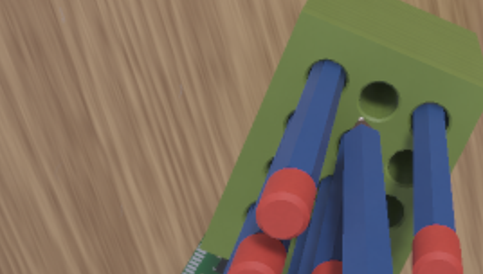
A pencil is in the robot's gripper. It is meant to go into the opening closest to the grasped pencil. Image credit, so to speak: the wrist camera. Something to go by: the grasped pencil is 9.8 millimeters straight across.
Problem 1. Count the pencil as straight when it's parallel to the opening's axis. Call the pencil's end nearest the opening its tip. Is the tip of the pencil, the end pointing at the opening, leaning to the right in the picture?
No
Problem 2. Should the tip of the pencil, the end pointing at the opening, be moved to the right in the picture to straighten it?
Yes
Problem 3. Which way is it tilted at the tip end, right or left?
left
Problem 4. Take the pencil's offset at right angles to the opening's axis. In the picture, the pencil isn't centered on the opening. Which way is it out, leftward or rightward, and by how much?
Leftward, 3.9 mm
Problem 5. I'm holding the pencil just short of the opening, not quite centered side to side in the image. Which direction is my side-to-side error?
Leftward.
